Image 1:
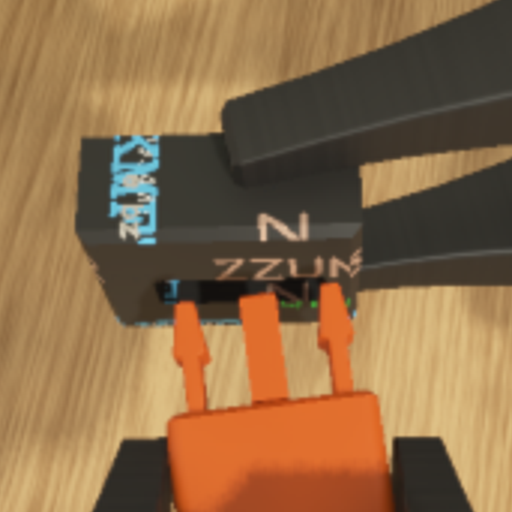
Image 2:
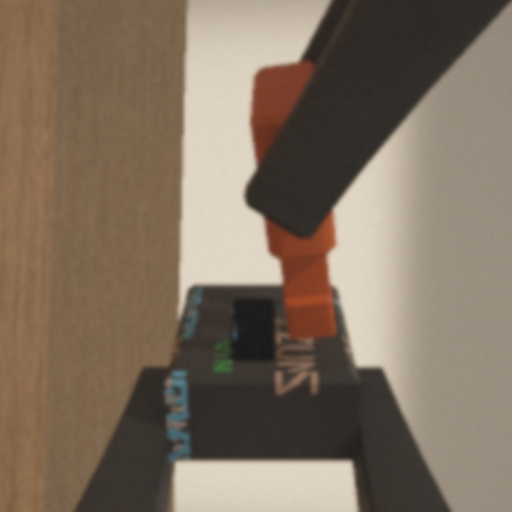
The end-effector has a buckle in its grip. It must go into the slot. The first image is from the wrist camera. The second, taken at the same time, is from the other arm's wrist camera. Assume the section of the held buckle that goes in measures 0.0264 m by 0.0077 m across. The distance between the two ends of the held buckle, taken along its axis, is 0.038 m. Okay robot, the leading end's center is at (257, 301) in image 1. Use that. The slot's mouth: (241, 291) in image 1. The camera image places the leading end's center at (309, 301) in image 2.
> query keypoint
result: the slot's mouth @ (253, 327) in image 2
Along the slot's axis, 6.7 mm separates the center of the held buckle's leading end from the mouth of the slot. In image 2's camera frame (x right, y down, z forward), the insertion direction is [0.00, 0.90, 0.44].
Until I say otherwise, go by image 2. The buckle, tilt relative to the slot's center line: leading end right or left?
Right

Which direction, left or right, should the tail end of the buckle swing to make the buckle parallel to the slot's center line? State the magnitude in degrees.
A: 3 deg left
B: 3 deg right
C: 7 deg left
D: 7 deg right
D

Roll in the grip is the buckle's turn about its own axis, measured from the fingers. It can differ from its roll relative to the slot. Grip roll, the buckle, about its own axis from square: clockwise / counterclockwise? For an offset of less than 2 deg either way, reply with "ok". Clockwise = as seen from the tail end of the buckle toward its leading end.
ok

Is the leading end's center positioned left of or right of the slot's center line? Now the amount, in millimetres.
Right, 10.2 mm

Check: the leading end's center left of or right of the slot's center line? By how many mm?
Right, 10.2 mm

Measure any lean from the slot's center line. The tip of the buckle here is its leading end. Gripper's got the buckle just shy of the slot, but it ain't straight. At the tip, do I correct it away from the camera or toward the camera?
Toward

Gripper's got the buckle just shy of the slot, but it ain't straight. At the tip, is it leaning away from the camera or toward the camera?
Away

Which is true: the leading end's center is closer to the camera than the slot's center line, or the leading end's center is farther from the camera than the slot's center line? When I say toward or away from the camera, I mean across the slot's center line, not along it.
Closer

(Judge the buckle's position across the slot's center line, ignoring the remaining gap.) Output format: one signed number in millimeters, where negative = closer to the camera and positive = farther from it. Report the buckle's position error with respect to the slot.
-3.0
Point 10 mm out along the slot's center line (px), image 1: (241, 349)
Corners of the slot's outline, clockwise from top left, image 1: (152, 281), (327, 276), (327, 300), (161, 304)
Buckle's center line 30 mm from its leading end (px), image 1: (283, 504)
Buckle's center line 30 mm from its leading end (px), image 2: (291, 139)
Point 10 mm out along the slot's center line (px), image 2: (253, 277)
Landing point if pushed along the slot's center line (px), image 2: (308, 334)
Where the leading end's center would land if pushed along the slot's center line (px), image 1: (258, 261)
